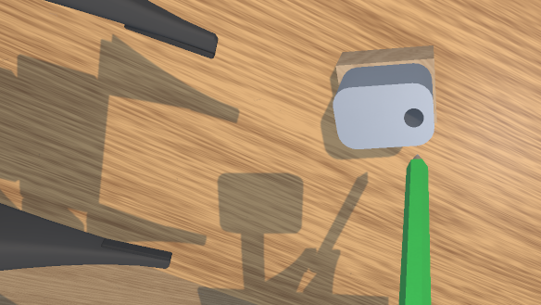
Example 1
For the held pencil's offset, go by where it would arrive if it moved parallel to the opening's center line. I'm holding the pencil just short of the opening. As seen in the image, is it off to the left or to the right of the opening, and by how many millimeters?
To the right, 2 mm
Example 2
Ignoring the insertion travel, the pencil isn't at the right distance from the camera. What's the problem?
It's too close to the camera.
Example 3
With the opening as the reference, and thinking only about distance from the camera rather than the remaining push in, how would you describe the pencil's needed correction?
Further from the camera
